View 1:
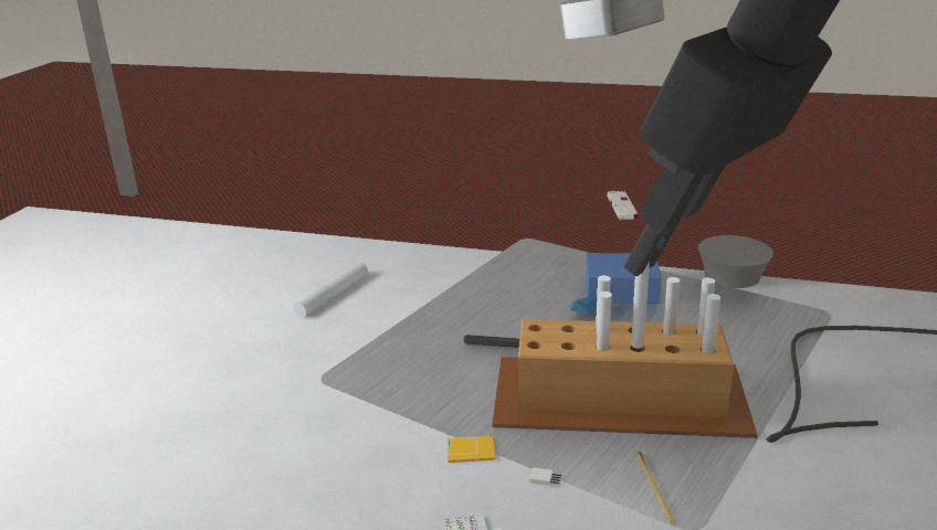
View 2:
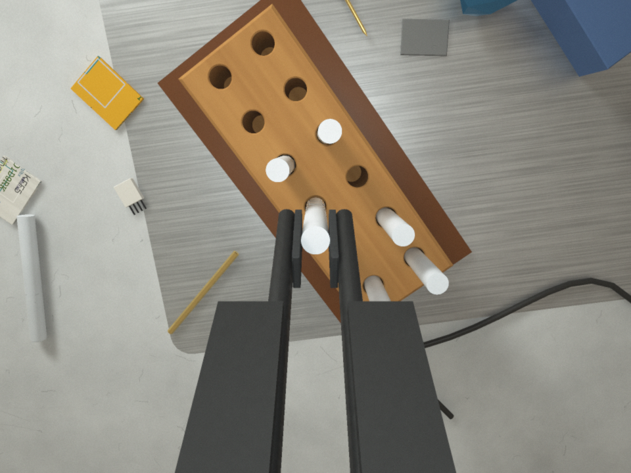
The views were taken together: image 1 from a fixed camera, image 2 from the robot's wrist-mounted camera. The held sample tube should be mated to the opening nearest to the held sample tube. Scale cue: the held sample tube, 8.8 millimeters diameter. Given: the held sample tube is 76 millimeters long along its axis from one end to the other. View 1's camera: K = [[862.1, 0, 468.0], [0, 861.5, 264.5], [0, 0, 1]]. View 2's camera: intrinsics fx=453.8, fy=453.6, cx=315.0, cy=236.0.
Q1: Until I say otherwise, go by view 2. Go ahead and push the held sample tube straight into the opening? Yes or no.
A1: Yes. It's lined up and straight, so slide it straight in.
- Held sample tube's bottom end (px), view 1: [637, 345]
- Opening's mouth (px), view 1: [637, 347]
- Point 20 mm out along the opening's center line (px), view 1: [639, 323]
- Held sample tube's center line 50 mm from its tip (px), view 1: [641, 282]
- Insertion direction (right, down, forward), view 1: [0.03, 0.90, 0.44]
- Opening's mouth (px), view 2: [315, 206]
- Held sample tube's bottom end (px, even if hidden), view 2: [315, 206]
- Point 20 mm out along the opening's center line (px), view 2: [315, 213]
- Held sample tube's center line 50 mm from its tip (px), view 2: [315, 225]
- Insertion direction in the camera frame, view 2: [0.00, -0.20, 0.98]
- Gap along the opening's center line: 2 mm
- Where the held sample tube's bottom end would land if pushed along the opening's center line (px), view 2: [315, 206]
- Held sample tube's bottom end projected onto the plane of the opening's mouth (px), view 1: [637, 347]
